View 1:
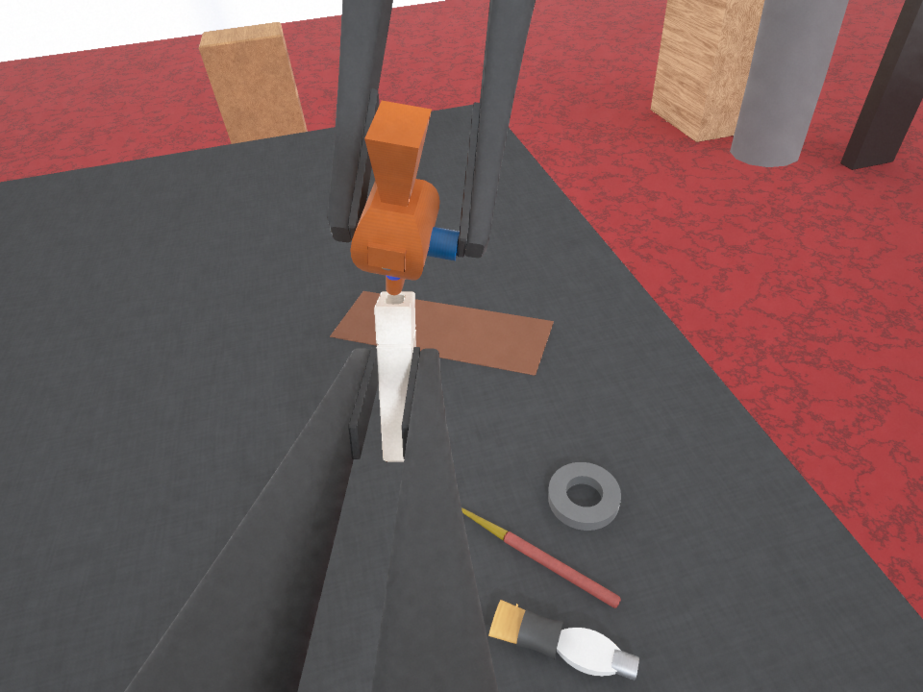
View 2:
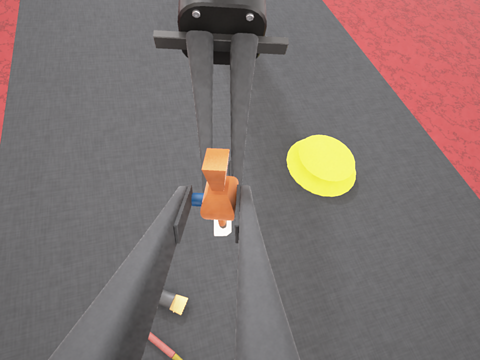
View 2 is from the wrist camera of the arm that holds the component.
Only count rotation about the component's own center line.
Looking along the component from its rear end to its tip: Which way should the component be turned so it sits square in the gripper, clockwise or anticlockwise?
Anticlockwise
